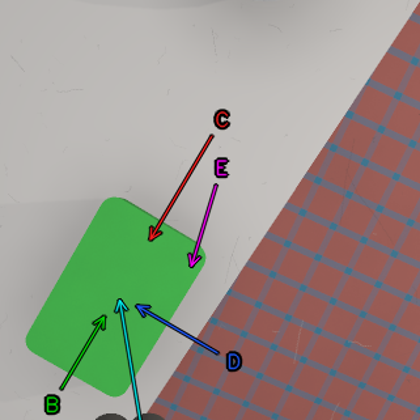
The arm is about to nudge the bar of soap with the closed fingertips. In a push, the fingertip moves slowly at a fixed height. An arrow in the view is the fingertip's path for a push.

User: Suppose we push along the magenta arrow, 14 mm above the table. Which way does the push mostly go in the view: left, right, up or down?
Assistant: down

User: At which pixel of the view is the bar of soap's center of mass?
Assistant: (117, 294)

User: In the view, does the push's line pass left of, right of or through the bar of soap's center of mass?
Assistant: Right of it

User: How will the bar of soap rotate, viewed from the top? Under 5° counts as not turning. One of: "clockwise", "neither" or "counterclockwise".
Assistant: clockwise
